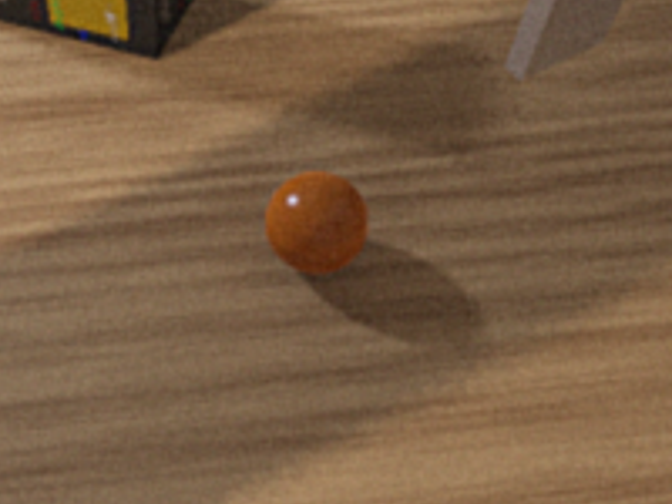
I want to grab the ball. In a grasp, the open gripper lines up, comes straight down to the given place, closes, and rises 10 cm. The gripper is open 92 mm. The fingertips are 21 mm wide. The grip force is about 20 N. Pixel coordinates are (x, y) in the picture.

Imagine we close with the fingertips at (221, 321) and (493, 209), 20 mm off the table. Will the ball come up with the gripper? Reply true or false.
false
